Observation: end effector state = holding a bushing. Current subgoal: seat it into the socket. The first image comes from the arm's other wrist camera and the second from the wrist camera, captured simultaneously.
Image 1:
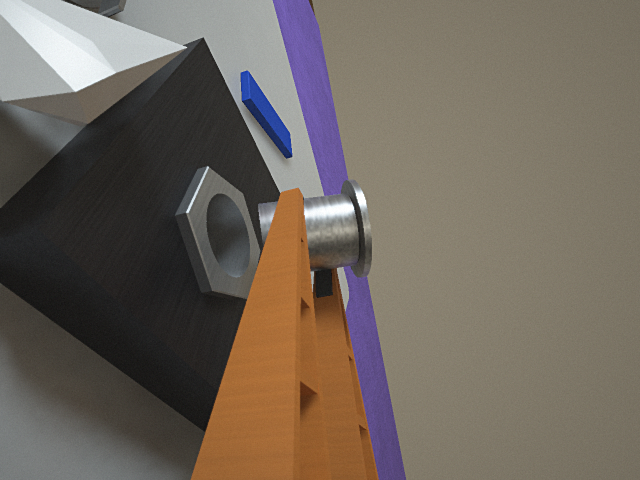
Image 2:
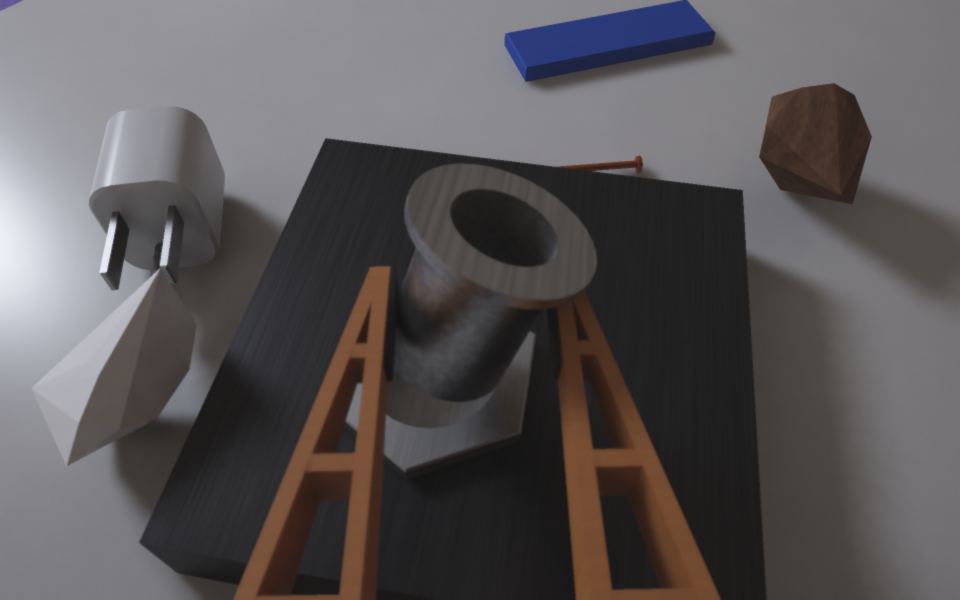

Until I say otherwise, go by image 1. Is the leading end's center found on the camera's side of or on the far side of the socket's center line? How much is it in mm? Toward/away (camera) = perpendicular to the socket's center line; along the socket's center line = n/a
far side, 0.6 mm
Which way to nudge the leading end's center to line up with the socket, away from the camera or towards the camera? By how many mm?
towards, 0.6 mm
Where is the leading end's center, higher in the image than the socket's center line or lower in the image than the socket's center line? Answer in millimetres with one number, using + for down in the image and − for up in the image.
4.1
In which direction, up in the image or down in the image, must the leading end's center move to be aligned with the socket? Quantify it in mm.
up, 4.1 mm
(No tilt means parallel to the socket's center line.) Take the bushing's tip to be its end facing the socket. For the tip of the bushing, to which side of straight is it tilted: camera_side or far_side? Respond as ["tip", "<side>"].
["tip", "camera_side"]
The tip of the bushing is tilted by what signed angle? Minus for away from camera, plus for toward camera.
+21.6°
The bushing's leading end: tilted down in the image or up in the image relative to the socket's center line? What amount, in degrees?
up, 5.5°
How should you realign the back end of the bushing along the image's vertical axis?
Tilt it up
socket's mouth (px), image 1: (230, 235)
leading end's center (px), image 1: (262, 240)
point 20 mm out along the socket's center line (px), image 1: (288, 221)
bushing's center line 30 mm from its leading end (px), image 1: (356, 228)
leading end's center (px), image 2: (445, 349)
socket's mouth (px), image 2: (431, 365)
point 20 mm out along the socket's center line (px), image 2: (425, 306)
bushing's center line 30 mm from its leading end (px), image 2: (504, 228)
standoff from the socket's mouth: 10.1 mm
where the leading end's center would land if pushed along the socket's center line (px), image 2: (447, 377)
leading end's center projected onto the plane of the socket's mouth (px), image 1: (234, 247)
